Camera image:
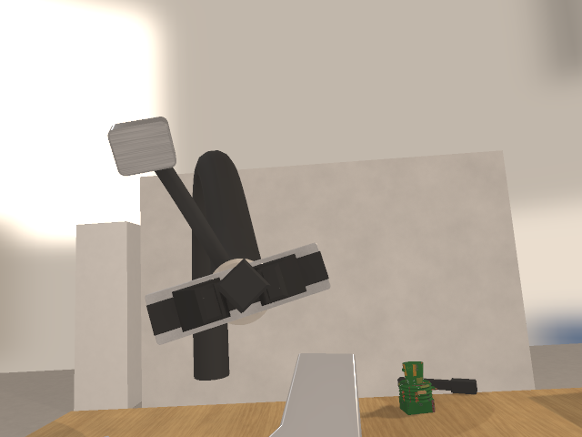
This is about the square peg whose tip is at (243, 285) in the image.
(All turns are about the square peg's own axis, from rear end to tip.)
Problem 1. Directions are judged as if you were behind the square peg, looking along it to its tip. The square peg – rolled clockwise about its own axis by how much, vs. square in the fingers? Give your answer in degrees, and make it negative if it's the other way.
+27.2

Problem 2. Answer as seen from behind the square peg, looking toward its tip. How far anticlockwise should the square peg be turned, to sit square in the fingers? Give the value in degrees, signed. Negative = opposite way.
+27.2
